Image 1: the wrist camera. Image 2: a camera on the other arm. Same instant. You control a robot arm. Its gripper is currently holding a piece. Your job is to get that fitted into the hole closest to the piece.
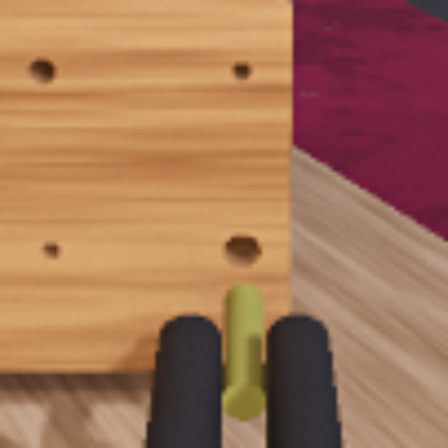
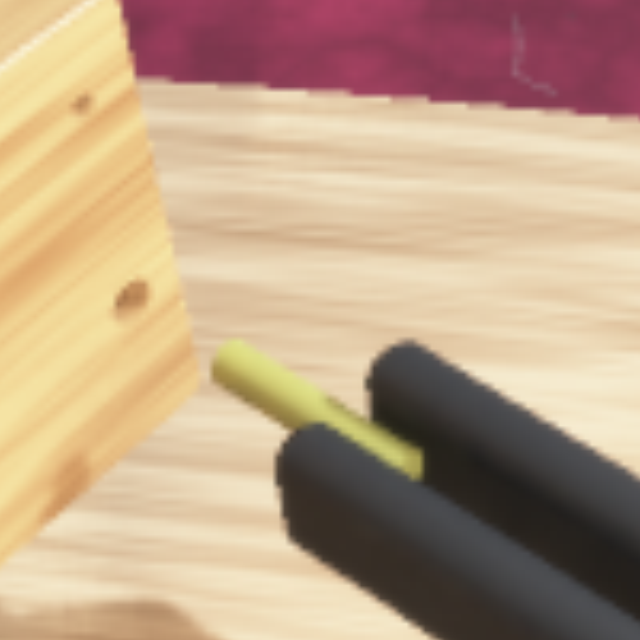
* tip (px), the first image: (243, 300)
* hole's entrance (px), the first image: (242, 251)
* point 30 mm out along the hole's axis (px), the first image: (241, 338)
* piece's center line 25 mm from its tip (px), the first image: (243, 383)
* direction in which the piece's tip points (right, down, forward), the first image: [0.00, -0.29, 0.96]
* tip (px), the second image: (227, 361)
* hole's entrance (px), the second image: (131, 302)
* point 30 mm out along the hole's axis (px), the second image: (300, 408)
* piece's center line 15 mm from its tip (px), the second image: (315, 417)
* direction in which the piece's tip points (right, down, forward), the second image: [-0.76, -0.51, 0.41]
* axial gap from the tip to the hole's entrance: 17.1 mm
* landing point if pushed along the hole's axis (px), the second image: (134, 303)
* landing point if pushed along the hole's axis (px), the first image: (243, 253)
